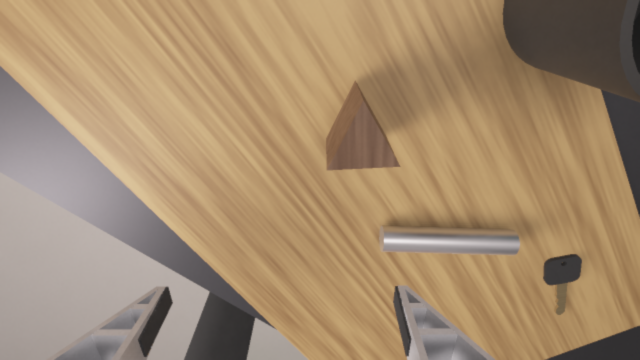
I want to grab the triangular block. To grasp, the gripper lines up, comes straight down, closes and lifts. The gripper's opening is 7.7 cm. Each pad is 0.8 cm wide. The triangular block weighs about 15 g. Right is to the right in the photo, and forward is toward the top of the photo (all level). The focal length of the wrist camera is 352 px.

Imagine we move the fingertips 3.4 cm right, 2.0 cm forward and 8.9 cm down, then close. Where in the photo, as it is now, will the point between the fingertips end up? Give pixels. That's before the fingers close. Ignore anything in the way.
(360, 143)

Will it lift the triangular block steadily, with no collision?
Yes.
